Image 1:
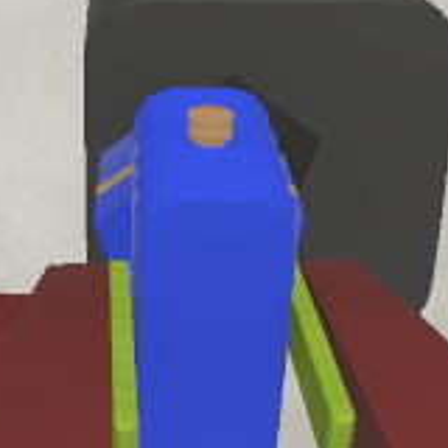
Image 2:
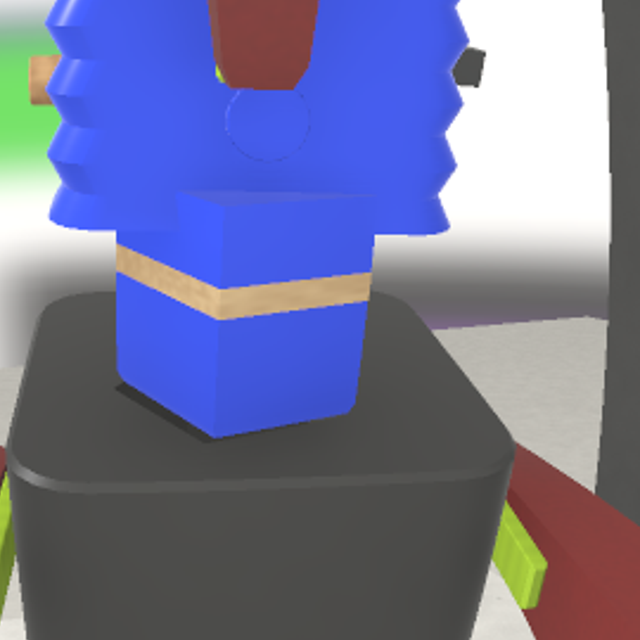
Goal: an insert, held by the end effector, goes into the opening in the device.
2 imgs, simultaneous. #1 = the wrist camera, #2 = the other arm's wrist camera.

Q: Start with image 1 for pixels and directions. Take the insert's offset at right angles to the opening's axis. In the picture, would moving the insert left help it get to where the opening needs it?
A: No
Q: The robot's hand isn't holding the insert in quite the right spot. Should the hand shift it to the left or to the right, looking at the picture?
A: It should shift it to the right.
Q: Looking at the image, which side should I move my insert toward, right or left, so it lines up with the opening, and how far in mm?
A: Right, 4.6 mm
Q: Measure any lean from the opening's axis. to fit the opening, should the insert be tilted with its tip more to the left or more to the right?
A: left
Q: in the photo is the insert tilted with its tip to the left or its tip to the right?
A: right
